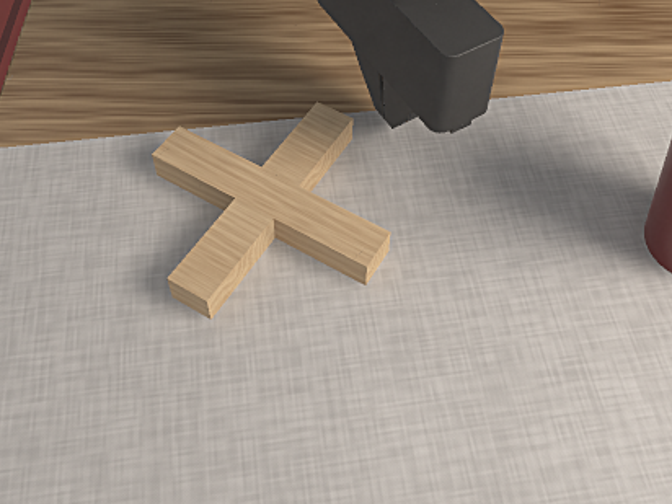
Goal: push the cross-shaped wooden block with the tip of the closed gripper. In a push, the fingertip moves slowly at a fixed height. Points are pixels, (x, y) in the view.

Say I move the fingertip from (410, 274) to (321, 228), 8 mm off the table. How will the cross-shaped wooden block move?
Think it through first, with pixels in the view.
In the view, it goes mostly left.
The center of mass is at (268, 202).
The push's line passes through the center of mass.
Pushing left, through the center of mass, slides it with almost no turn.
Answer: It slides along with almost no turn.
